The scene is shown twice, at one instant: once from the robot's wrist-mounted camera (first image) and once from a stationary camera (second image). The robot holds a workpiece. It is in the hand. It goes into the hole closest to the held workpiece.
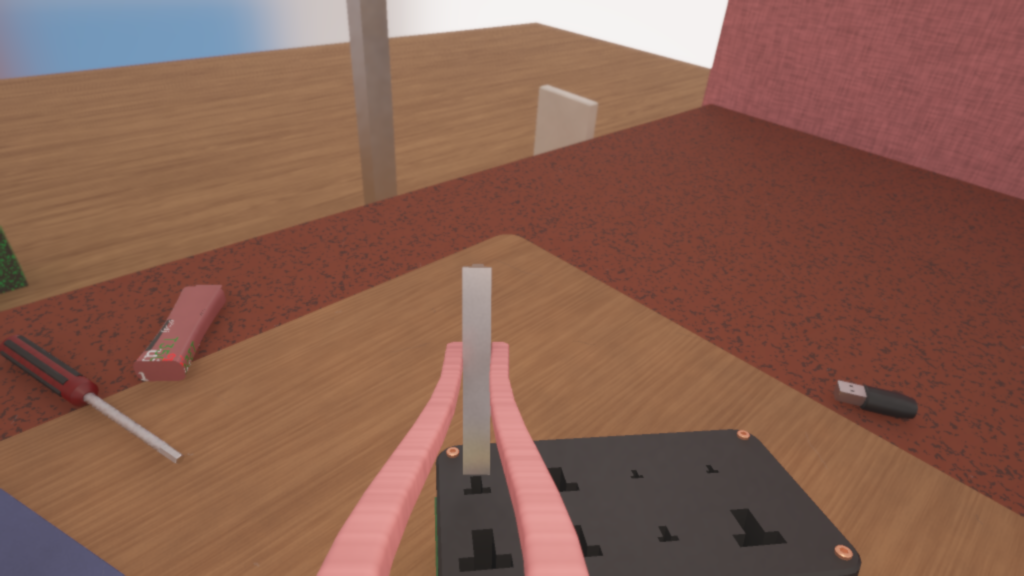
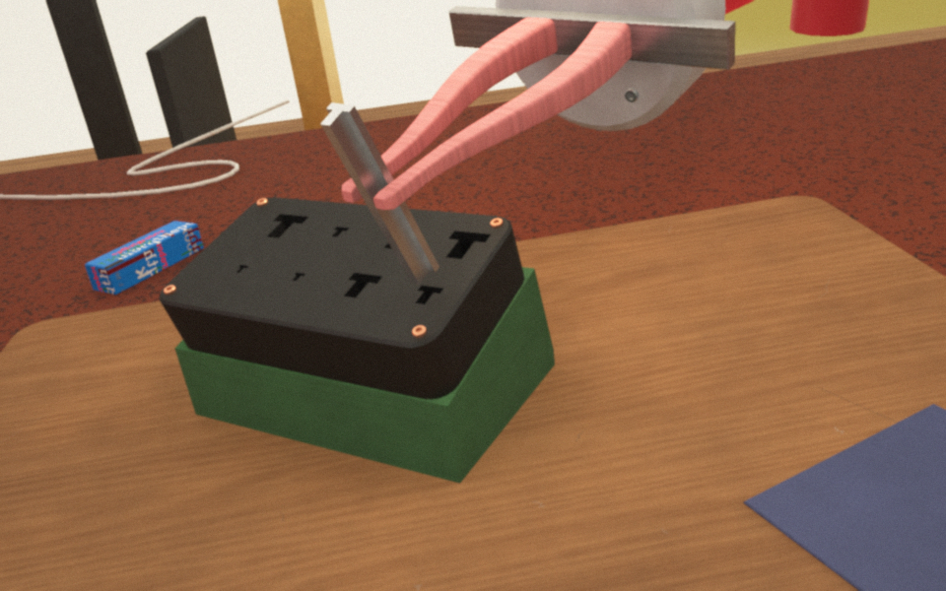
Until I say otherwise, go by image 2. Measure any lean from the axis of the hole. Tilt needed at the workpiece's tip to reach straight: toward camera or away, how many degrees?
Toward, 8°
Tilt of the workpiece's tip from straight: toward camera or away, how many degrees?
Away, 8°
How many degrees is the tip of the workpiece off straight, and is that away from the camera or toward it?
8°, away from the camera
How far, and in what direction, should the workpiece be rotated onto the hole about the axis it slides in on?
7 degrees counterclockwise
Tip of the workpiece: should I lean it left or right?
Left.
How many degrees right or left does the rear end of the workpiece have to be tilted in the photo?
7° right.
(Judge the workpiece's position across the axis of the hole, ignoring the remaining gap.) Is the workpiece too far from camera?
Yes
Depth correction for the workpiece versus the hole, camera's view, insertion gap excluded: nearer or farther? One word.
nearer
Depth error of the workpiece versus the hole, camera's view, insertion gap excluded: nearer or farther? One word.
farther
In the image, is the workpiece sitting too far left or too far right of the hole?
Right
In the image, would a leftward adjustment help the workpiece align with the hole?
Yes
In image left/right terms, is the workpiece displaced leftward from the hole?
No
